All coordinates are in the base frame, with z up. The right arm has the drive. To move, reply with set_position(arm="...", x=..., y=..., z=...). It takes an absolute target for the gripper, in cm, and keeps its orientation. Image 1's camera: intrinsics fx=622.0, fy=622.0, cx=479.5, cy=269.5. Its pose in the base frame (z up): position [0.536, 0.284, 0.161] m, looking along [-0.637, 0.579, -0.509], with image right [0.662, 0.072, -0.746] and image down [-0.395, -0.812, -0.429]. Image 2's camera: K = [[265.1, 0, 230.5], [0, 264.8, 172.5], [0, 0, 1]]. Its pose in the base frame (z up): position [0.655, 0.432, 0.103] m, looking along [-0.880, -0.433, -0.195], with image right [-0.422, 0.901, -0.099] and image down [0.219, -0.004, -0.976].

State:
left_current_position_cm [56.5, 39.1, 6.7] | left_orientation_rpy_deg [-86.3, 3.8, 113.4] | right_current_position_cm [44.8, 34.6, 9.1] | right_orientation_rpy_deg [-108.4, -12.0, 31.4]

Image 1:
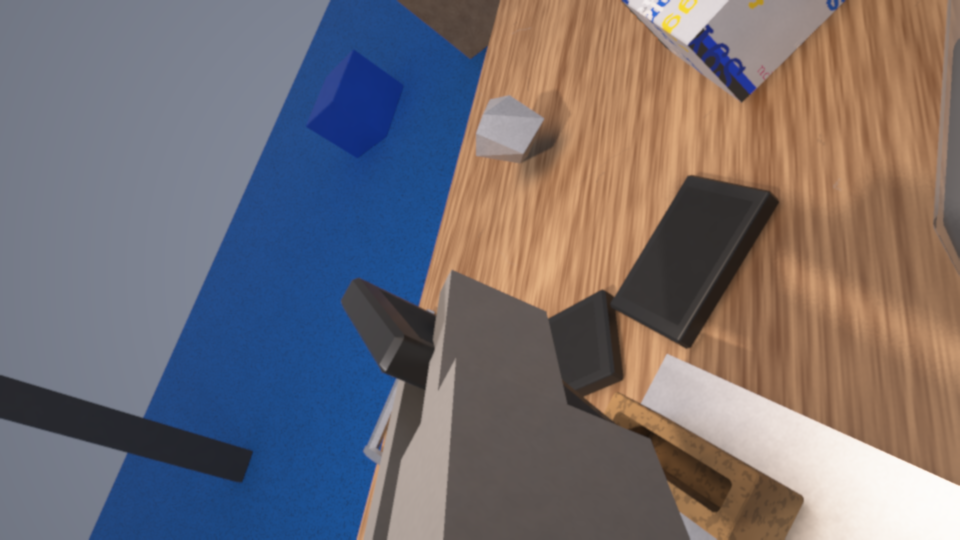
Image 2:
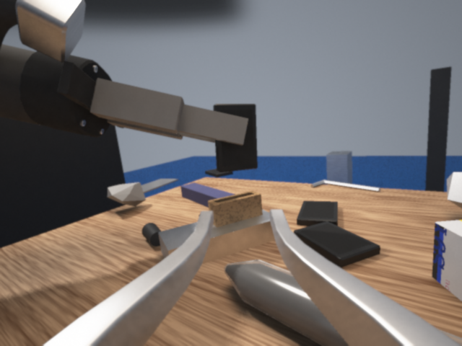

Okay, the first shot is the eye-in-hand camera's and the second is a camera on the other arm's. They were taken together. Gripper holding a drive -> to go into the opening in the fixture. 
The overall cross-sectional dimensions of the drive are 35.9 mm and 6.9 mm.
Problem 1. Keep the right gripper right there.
set_position(arm="right", x=44.8, y=34.6, z=9.1)
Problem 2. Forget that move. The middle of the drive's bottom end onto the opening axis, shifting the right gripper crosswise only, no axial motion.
set_position(arm="right", x=45.2, y=34.3, z=9.1)
